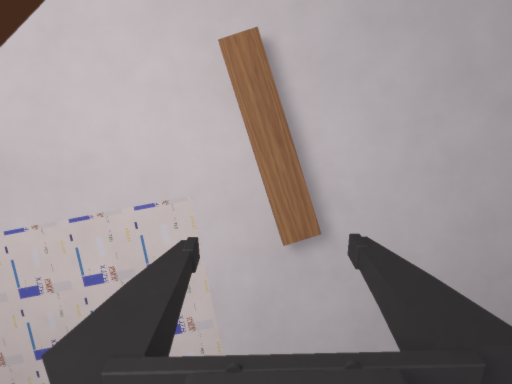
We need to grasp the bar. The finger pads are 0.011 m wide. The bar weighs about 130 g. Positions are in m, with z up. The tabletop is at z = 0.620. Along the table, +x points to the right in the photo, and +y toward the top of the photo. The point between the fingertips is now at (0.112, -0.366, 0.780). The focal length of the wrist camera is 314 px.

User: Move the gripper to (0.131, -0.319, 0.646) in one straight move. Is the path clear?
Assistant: Yes.

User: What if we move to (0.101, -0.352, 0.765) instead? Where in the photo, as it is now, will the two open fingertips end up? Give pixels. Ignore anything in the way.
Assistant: (184, 219) and (322, 216)

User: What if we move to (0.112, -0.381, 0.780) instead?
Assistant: (199, 273) and (347, 269)
